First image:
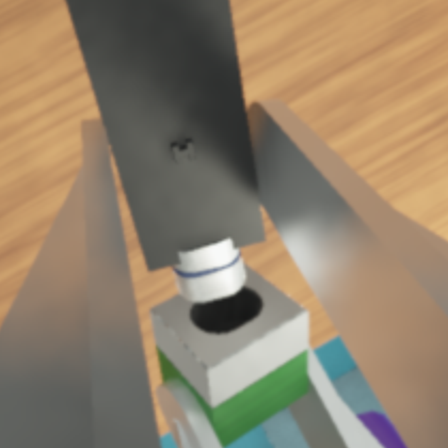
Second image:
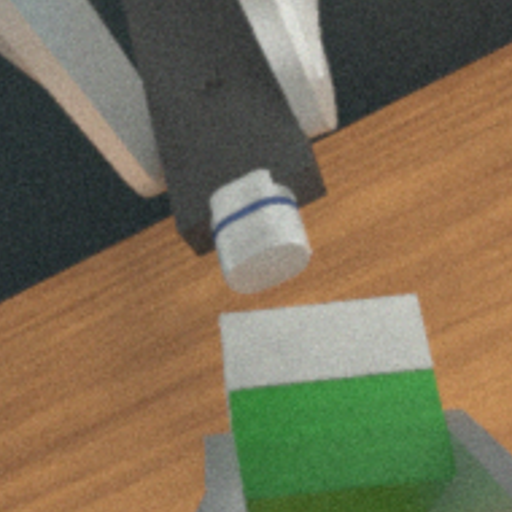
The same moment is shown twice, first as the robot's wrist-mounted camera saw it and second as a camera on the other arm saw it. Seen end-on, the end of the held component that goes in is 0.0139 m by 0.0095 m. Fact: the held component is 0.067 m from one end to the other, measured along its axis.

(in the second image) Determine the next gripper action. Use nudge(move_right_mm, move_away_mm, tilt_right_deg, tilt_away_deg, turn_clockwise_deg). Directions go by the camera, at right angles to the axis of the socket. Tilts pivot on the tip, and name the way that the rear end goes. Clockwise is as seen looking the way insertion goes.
nudge(4.6, 3.5, 6, 1, -24)
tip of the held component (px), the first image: (211, 282)
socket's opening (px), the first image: (226, 308)
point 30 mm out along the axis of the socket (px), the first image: (215, 194)
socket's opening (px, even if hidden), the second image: (311, 345)
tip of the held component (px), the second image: (268, 269)
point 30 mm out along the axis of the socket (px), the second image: (284, 186)
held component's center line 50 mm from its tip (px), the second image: (201, 34)
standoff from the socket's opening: 12.2 mm
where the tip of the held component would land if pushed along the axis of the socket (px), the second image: (278, 339)
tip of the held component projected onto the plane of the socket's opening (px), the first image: (215, 326)
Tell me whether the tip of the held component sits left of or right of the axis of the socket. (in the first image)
left
